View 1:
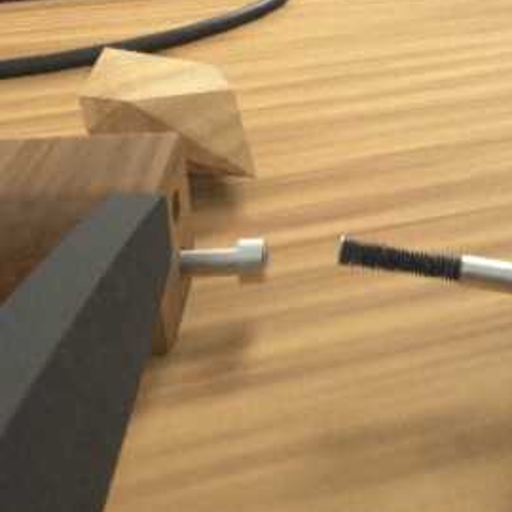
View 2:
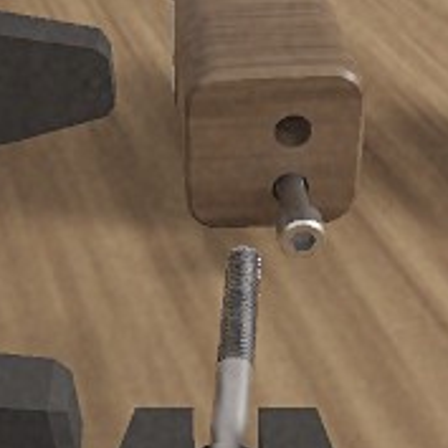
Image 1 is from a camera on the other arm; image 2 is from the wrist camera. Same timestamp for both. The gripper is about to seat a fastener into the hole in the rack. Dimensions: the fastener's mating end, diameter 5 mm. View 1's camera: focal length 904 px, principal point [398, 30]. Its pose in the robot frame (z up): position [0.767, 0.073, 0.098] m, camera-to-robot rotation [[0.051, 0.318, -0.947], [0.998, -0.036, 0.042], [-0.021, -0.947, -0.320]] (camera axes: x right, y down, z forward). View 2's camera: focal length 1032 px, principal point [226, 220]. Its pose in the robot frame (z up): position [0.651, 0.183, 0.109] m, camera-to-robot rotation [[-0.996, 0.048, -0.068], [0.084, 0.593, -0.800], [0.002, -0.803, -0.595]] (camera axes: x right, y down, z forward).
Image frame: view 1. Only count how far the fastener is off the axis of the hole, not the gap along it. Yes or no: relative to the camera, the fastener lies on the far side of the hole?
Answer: No
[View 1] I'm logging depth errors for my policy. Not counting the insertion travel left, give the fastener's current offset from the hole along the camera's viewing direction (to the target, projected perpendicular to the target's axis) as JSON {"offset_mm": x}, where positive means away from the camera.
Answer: {"offset_mm": -8}
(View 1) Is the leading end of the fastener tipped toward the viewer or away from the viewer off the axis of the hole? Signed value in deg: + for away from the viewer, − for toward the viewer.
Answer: 4
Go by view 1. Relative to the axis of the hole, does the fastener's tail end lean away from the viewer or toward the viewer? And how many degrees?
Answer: 4 degrees toward
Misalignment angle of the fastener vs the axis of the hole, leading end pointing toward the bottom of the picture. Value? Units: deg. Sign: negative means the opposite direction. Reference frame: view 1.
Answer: -11
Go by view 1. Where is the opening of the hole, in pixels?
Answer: [176, 207]
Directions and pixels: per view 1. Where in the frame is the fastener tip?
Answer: [340, 250]
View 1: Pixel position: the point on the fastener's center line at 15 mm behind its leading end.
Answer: [430, 265]
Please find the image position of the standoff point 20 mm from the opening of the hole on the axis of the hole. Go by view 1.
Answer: [292, 202]
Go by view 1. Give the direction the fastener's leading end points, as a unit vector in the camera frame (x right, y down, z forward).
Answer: [-0.99, -0.15, 0.06]
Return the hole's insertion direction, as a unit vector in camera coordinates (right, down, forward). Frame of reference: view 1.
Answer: [-1.00, 0.04, -0.04]
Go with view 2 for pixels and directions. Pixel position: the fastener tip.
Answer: [244, 257]
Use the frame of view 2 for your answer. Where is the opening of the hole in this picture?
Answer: [292, 131]
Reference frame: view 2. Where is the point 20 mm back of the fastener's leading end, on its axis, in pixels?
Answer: [234, 369]
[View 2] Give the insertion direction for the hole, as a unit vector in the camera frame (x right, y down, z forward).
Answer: [-0.08, -0.59, 0.80]
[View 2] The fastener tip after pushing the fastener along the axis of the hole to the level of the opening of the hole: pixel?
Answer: [227, 151]
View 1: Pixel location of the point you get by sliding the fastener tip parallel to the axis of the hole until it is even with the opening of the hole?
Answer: [166, 258]
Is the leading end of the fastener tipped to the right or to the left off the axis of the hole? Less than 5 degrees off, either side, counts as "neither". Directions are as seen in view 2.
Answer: Right
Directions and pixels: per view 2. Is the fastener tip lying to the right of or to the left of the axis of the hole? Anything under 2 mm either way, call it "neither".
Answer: Left
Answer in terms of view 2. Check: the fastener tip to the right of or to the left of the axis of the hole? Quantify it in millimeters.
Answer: 11 mm left
